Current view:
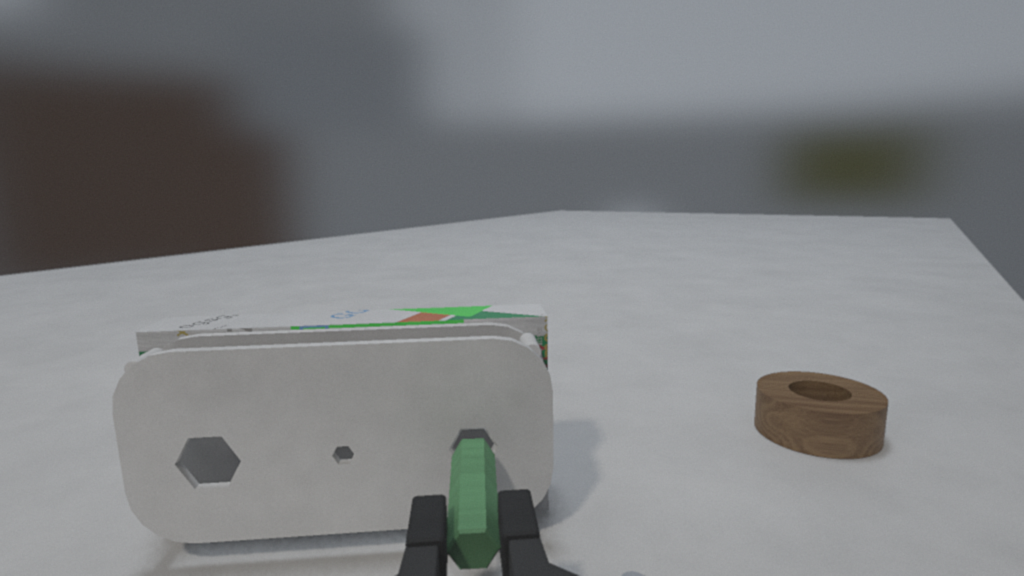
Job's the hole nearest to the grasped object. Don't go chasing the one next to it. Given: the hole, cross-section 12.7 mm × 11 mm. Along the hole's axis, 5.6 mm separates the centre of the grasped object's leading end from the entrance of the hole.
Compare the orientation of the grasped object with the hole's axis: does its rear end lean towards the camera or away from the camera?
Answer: away
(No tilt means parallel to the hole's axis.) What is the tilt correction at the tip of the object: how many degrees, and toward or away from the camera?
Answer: 5° away from the camera
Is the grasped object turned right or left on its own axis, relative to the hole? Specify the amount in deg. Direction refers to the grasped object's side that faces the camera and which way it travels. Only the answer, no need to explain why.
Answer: 0°
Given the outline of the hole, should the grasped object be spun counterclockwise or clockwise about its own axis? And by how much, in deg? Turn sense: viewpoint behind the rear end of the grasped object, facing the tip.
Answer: 0°
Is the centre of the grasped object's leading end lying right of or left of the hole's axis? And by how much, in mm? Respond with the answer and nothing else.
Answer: left, 0.2 mm
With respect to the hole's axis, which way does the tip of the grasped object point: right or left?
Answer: right
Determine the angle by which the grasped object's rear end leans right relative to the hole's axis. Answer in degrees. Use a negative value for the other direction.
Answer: -2
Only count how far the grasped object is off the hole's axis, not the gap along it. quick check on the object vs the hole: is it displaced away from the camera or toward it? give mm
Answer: toward the camera, 0.9 mm
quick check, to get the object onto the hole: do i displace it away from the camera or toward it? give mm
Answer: away from the camera, 0.9 mm
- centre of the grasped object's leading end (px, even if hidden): [473, 454]
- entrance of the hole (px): [473, 447]
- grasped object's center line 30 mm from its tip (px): [473, 527]
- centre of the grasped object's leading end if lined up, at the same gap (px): [474, 457]
